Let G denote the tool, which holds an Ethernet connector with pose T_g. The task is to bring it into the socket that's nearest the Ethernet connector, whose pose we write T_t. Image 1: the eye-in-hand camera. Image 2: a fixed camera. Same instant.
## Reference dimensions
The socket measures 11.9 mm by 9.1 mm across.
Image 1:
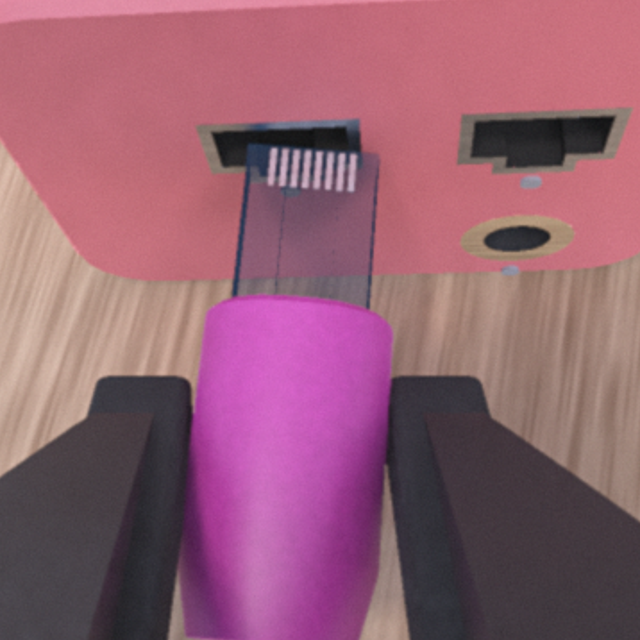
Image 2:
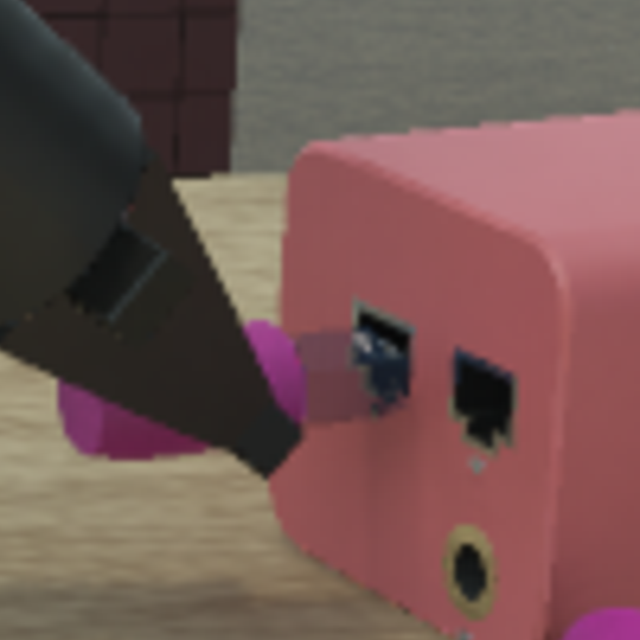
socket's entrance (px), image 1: (282, 147)
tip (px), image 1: (313, 162)
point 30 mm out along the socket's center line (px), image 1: (278, 482)
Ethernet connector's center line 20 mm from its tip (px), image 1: (294, 377)
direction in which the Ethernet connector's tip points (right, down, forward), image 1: [0.09, -0.93, 0.35]
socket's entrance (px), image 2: (381, 346)
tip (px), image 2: (387, 367)
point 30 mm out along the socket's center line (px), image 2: (170, 371)
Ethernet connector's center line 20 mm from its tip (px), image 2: (240, 385)
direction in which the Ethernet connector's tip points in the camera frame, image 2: [0.94, -0.12, 0.31]
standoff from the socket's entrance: 1 mm
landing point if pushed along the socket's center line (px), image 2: (392, 366)
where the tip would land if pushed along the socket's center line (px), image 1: (313, 155)
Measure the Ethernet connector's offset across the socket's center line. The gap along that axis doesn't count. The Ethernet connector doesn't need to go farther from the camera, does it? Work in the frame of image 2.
Yes, it does.
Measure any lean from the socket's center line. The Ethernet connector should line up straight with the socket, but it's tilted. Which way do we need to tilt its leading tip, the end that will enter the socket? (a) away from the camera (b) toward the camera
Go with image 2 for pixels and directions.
a
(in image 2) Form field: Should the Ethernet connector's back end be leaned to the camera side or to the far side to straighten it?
The back end should be leaned 5.3° to the camera side.
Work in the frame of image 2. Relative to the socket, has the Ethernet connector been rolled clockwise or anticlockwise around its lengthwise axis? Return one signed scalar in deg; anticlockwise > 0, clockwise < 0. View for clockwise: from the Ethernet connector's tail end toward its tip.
-5.4
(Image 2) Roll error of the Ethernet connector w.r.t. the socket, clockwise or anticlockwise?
clockwise
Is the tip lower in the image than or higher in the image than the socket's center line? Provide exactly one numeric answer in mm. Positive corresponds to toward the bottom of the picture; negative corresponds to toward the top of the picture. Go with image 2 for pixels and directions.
3
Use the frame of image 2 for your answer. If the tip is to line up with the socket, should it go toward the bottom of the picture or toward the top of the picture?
up
